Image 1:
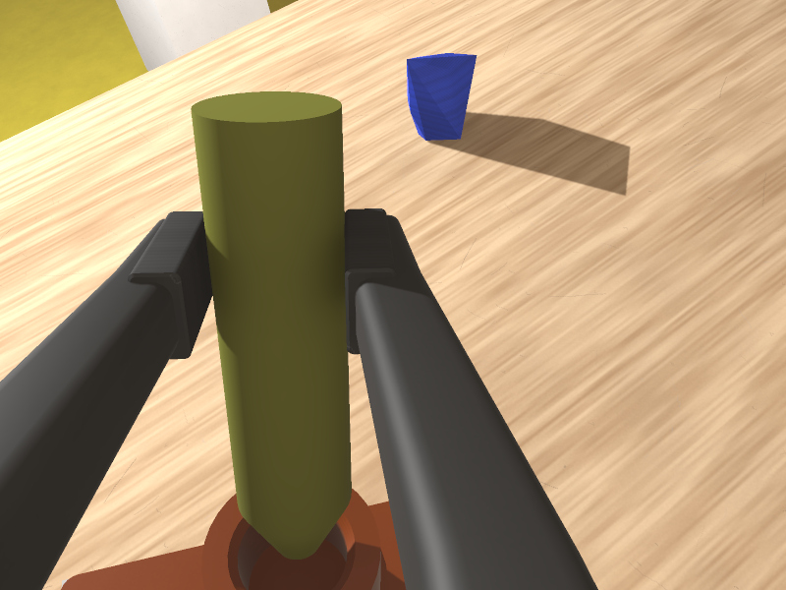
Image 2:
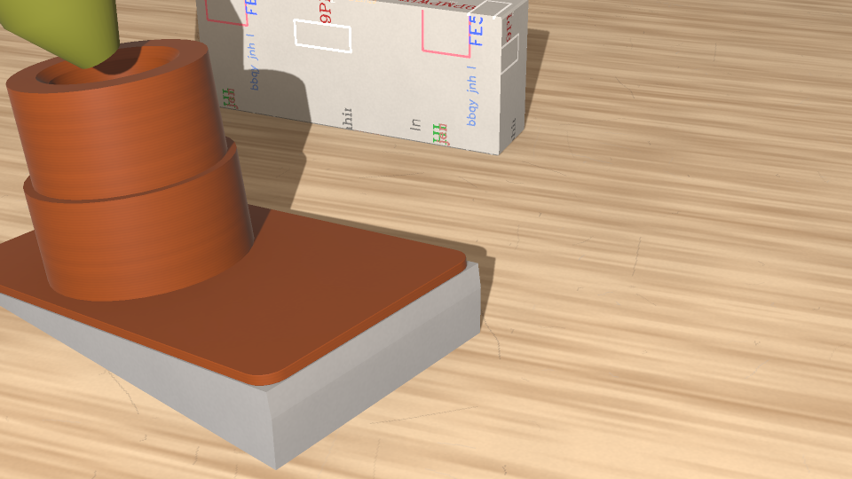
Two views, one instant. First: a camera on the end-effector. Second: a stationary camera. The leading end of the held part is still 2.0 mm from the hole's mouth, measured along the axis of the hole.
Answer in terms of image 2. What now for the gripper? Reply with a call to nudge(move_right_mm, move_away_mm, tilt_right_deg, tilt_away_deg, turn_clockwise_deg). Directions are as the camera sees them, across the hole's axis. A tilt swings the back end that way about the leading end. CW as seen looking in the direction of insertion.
nudge(1.3, -1.4, 21, 8, 0)
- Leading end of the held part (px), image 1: (298, 543)
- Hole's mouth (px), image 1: (291, 550)
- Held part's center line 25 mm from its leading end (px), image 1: (292, 459)
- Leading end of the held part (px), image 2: (99, 55)
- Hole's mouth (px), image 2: (108, 64)
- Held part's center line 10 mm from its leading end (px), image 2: (72, 15)
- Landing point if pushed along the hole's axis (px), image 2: (102, 64)
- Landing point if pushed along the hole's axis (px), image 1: (299, 547)
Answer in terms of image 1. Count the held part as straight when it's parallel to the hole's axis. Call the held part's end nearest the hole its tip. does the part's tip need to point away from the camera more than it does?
yes
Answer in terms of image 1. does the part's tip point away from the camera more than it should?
no
